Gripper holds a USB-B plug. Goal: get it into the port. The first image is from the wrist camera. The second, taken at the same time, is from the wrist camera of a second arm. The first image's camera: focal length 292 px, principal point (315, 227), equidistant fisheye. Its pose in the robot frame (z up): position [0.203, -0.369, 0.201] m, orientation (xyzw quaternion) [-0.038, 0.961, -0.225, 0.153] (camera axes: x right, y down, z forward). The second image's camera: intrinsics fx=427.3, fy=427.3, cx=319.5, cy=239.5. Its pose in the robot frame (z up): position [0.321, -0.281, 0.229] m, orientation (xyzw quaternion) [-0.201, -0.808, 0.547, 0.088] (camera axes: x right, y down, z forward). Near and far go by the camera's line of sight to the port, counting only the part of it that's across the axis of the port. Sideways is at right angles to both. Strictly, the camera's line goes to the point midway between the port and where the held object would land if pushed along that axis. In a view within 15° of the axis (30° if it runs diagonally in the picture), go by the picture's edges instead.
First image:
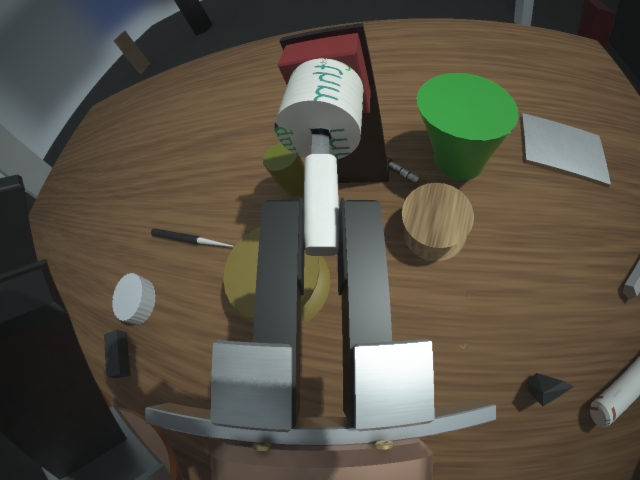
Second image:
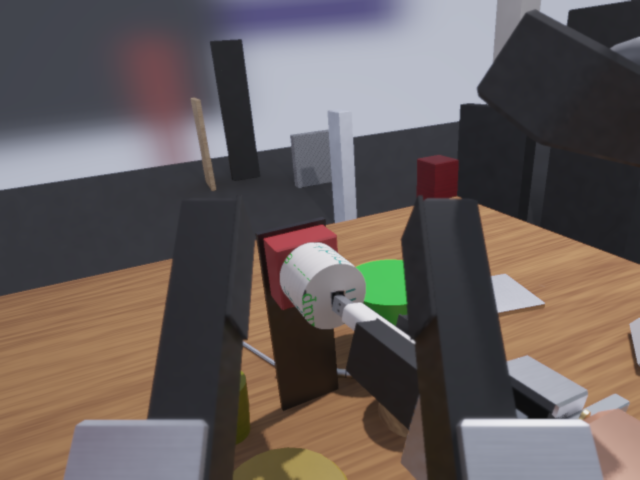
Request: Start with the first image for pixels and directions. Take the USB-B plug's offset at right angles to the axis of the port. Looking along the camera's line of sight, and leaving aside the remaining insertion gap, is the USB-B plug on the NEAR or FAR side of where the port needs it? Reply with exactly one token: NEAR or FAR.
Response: FAR
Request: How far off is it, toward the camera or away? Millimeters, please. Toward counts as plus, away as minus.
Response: -2 mm
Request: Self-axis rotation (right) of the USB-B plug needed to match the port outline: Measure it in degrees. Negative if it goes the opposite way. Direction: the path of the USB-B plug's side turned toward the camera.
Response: -16
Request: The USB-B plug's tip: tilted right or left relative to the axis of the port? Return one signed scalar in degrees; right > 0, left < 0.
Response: -8
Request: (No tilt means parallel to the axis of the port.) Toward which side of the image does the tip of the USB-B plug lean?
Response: Left
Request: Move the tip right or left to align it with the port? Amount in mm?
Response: 0 mm
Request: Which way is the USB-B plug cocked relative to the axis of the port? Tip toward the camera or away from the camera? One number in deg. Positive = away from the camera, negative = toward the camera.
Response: +1
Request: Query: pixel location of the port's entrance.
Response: (321, 134)
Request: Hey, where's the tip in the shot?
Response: (320, 140)
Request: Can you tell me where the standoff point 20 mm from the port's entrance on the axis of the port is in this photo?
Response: (315, 171)
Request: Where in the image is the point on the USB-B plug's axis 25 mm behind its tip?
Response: (320, 187)
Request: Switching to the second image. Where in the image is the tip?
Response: (338, 302)
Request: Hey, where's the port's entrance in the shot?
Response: (338, 297)
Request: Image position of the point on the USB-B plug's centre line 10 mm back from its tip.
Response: (349, 310)
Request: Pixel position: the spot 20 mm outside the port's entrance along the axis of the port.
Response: (357, 315)
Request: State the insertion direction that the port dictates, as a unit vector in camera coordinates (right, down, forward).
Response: [-0.42, -0.32, 0.85]
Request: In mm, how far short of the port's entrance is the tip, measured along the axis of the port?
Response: 2 mm
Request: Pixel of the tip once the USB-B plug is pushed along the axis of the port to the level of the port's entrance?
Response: (336, 300)
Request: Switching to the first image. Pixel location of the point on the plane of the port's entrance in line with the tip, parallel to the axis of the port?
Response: (320, 137)
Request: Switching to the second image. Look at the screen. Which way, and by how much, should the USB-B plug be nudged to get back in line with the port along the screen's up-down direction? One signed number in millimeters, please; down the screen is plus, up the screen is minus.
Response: -2 mm
